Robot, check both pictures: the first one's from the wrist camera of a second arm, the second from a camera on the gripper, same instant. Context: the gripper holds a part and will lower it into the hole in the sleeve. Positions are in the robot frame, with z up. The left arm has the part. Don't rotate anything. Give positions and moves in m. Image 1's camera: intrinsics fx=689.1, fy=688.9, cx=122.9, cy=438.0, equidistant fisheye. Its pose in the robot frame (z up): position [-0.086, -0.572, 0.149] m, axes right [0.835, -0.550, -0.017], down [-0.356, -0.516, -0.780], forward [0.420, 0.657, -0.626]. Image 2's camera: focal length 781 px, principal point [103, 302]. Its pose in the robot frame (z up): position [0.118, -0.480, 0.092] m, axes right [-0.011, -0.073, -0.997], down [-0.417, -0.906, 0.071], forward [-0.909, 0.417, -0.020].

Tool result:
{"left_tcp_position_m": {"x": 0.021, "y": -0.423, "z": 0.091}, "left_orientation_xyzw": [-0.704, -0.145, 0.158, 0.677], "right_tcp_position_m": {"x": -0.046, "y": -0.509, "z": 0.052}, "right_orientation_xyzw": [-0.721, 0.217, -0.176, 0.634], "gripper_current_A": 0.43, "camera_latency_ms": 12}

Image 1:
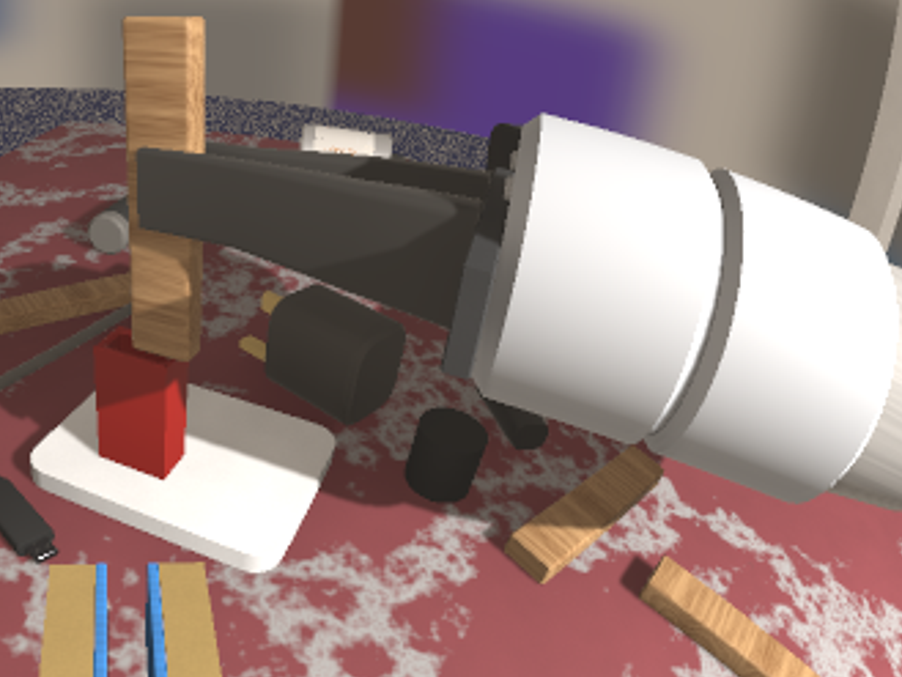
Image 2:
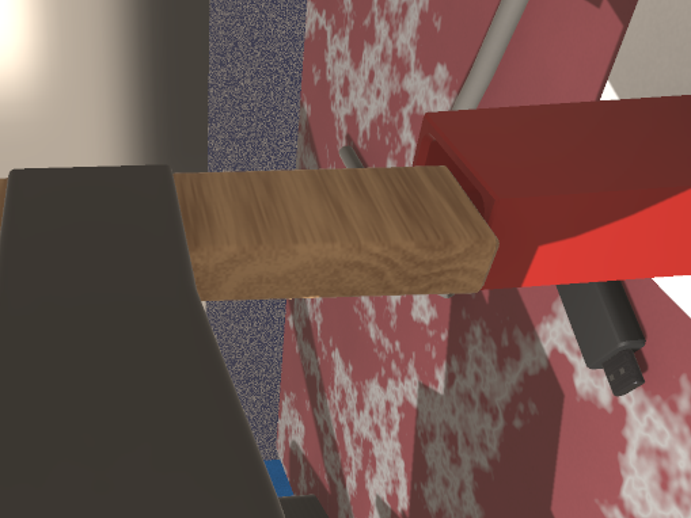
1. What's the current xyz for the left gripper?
{"x": 0.021, "y": -0.423, "z": 0.091}
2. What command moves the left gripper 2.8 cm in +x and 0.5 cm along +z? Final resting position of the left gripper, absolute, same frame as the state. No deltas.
{"x": 0.049, "y": -0.423, "z": 0.096}
